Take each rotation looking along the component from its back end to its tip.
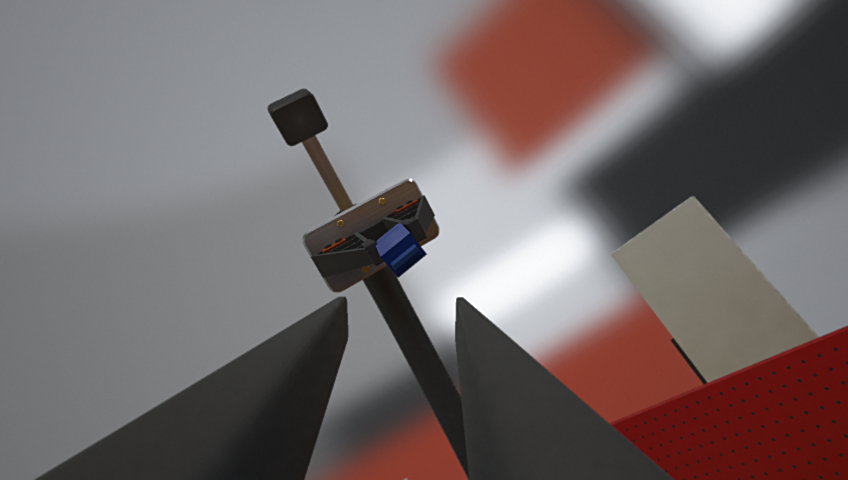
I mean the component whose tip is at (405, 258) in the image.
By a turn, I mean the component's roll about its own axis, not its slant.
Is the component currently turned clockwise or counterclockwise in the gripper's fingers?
Clockwise
